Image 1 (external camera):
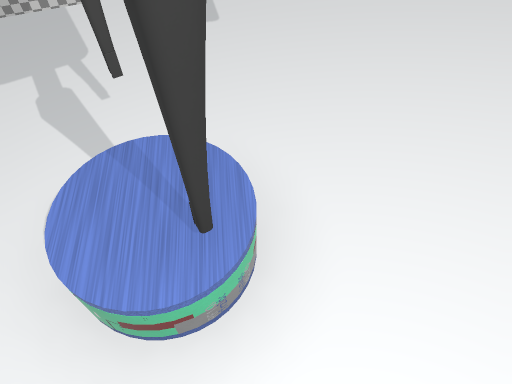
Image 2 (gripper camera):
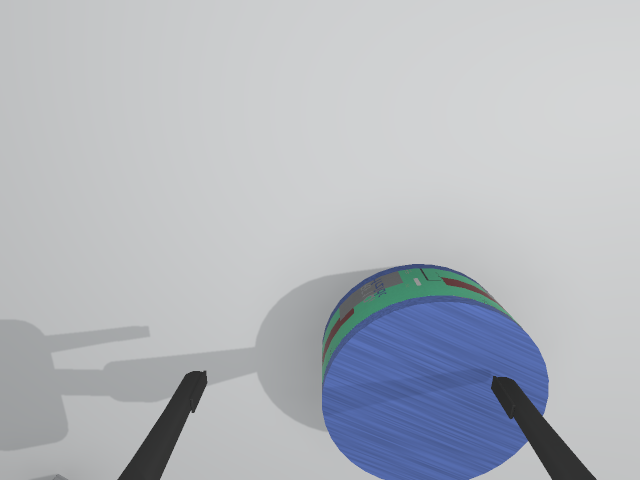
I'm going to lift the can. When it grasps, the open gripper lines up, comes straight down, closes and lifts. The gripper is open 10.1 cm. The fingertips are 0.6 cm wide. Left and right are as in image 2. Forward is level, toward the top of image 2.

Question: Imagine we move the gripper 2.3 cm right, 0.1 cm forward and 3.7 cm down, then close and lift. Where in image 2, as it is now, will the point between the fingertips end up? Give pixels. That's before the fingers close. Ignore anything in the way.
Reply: [395, 322]

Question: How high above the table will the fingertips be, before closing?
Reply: 0.3 cm

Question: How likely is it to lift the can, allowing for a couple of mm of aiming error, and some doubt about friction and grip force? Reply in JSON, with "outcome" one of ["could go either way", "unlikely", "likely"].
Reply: {"outcome": "could go either way"}
